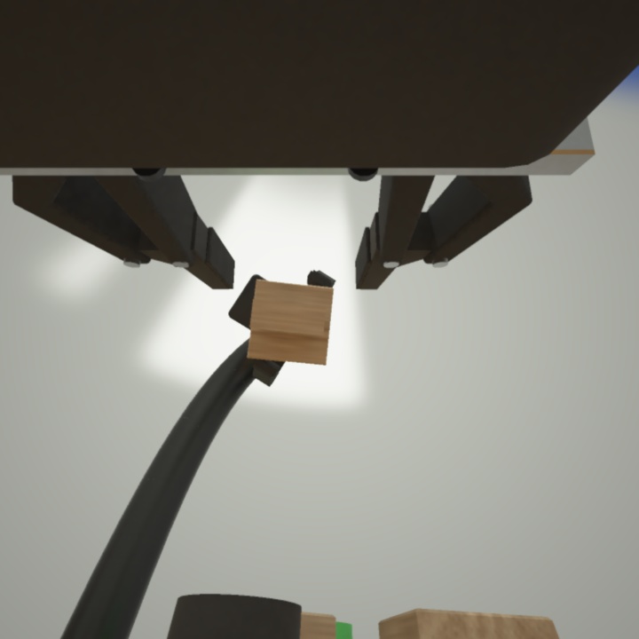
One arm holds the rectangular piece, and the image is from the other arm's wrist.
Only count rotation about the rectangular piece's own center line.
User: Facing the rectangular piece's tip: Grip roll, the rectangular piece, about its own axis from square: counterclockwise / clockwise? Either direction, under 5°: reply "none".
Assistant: counterclockwise
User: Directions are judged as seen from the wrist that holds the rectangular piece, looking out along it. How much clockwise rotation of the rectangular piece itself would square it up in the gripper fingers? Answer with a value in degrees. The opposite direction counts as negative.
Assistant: -26
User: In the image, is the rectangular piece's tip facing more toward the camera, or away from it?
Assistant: toward
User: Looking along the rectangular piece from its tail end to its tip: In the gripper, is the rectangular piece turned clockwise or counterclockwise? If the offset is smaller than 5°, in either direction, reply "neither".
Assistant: clockwise
